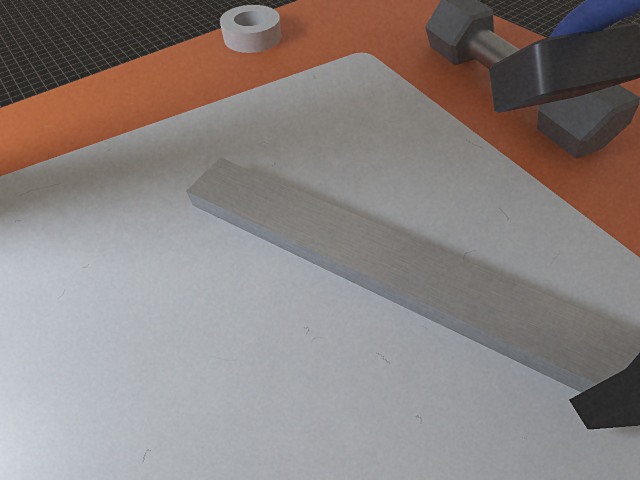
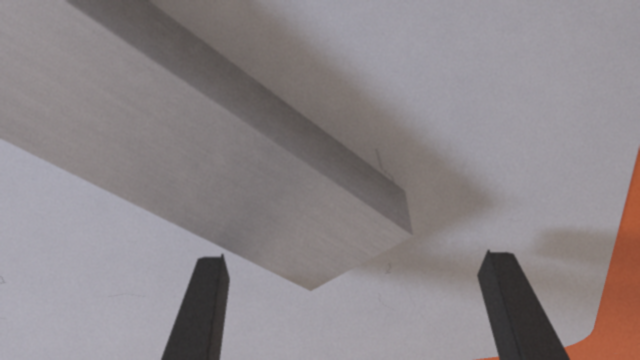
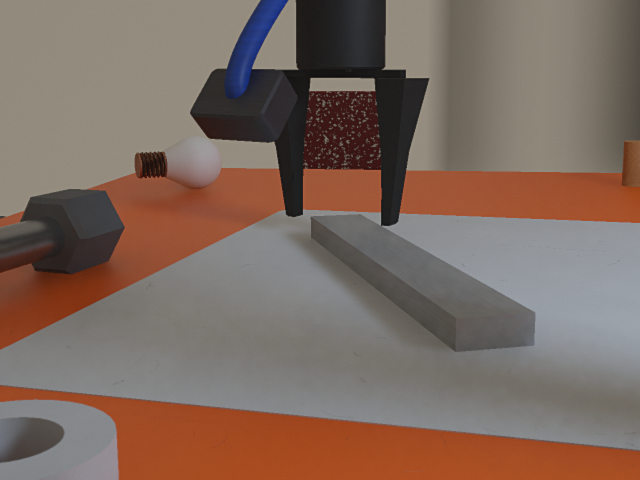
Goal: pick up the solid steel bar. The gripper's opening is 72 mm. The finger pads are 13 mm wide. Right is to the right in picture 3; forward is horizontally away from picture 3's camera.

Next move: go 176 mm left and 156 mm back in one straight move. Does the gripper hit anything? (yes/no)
yes
